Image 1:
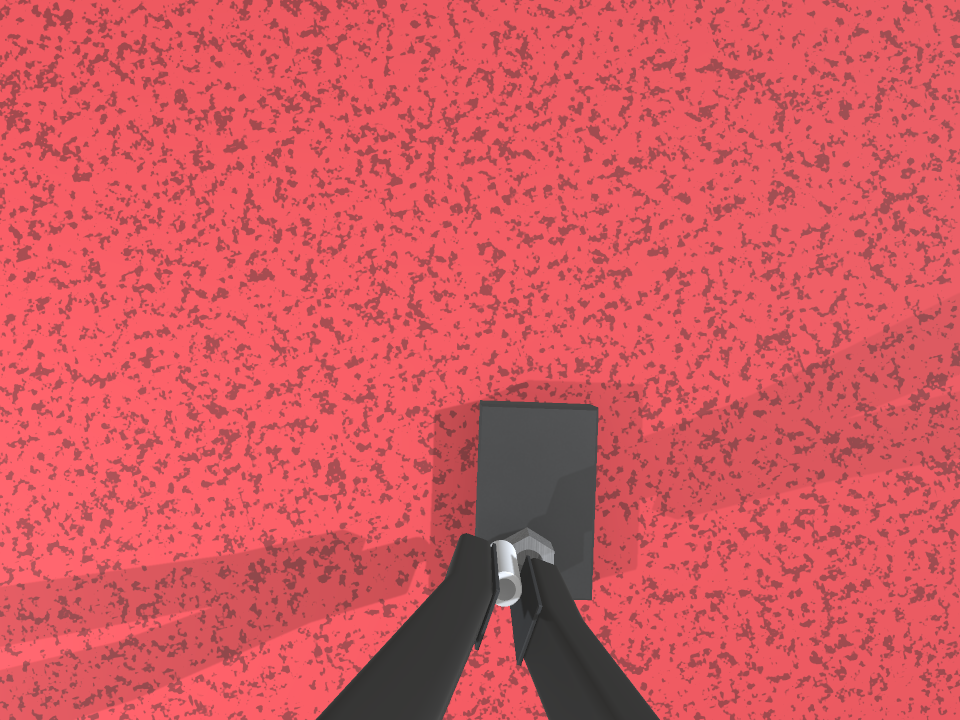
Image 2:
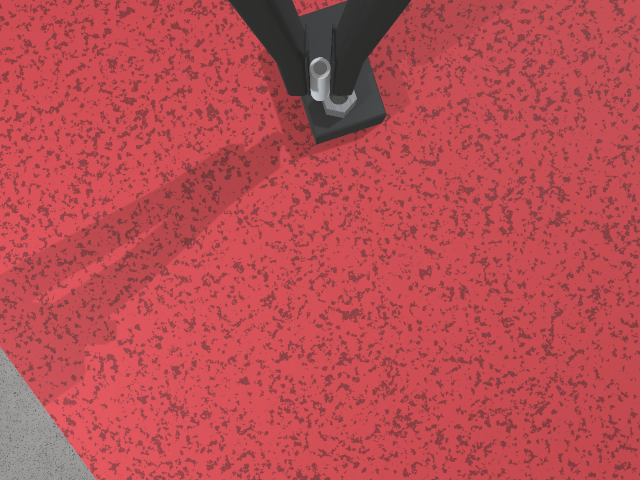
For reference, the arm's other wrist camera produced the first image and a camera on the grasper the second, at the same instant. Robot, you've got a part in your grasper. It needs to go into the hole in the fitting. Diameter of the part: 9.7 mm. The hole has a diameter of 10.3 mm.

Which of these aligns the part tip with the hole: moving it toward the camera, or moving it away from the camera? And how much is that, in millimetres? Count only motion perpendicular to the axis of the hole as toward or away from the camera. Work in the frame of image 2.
toward, 0.2 mm

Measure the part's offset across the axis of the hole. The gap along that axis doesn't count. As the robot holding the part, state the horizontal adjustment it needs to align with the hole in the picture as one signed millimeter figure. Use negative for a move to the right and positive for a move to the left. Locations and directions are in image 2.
-9.9 mm
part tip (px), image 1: (501, 554)
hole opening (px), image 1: (528, 565)
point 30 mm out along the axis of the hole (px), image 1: (539, 612)
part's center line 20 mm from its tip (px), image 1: (504, 583)
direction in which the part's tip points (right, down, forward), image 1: [0.00, 0.00, 1.00]
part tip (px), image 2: (320, 91)
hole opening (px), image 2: (338, 94)
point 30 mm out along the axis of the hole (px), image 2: (342, 64)
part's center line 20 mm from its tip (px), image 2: (320, 72)
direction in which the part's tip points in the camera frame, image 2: [0.01, 0.00, 1.00]
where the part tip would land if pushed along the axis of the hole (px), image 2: (320, 93)
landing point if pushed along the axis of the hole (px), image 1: (500, 552)

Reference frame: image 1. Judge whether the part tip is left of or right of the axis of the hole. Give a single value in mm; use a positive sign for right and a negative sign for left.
-8.2

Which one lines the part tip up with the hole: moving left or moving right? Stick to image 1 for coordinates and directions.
right
